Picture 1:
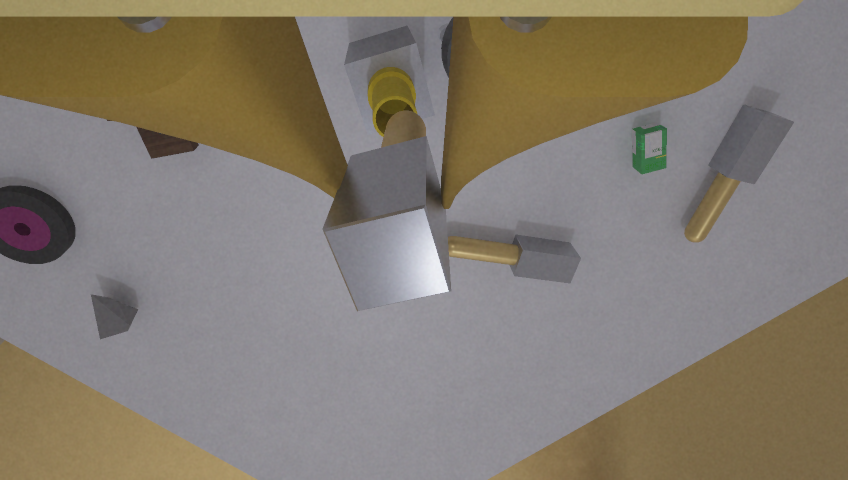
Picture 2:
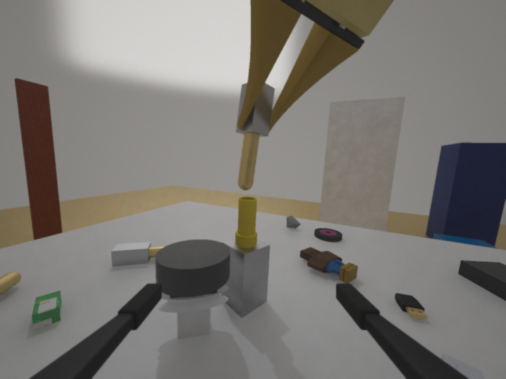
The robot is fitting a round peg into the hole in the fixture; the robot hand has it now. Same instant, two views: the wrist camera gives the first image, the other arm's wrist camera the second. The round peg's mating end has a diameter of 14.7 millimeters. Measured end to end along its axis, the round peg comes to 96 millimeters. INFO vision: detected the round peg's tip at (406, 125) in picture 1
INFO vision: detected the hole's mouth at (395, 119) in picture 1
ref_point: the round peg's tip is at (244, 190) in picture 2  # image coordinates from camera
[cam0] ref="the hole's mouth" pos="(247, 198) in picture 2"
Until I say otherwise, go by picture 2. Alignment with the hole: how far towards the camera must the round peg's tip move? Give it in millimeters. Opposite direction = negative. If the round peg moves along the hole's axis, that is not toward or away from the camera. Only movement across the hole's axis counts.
-1.6
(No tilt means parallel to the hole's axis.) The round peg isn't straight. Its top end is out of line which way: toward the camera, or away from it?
away
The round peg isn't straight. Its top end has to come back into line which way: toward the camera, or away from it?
toward
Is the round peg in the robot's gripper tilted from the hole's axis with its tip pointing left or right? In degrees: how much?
left, 5.3 deg
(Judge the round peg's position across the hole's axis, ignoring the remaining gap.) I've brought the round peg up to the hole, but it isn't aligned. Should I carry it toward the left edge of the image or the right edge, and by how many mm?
The right edge, 3.6 mm
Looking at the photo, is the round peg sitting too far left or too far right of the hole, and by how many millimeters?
Too far left, 3.6 mm
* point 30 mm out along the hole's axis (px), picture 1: (399, 145)
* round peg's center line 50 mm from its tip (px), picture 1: (400, 177)
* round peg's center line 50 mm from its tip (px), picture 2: (251, 137)
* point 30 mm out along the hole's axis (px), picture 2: (249, 167)
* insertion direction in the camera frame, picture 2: [-0.04, 0.99, 0.15]
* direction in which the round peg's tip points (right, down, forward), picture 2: [-0.13, 0.99, 0.10]
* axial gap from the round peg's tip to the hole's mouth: 8.0 mm
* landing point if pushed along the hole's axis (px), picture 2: (244, 198)
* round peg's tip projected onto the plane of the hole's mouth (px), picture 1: (405, 119)
